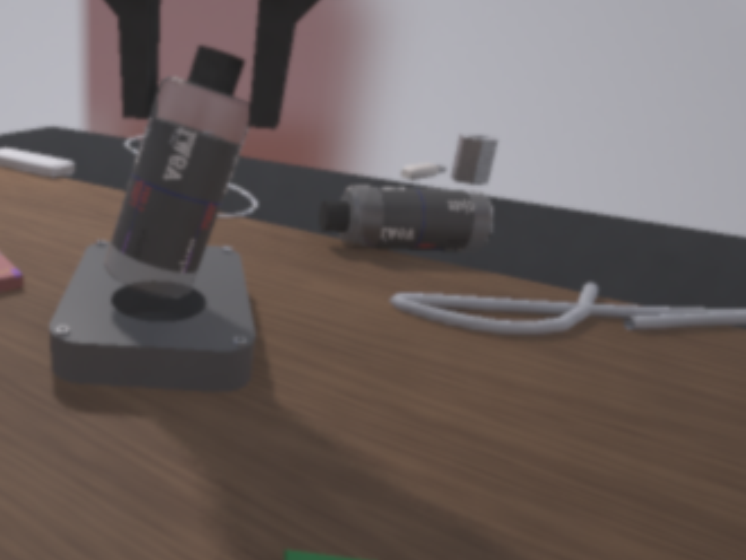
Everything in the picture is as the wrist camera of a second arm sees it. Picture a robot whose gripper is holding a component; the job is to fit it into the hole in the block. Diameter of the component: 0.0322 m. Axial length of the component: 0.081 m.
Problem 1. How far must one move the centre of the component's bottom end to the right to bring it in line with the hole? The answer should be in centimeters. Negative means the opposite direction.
+0.48

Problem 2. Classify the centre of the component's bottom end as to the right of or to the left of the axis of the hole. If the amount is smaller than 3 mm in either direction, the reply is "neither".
Left

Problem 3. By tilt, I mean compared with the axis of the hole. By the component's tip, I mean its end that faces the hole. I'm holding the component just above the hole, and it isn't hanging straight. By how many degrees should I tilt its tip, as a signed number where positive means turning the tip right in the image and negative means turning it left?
16°

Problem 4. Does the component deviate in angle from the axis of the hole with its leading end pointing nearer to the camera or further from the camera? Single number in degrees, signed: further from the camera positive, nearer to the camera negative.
-6

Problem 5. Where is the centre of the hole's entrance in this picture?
[158, 299]

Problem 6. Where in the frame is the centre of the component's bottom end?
[145, 280]

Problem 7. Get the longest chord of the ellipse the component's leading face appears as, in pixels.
79 px

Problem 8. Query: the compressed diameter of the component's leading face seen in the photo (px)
24 px

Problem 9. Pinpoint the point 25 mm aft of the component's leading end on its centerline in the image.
[167, 215]

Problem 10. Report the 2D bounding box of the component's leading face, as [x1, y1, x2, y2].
[107, 264, 183, 298]

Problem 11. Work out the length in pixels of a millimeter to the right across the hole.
2.8

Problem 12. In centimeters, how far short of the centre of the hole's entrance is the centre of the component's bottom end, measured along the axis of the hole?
0.75 cm

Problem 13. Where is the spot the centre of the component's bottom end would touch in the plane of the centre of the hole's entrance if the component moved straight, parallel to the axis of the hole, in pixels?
[145, 300]

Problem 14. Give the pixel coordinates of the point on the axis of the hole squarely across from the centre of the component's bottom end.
[159, 280]
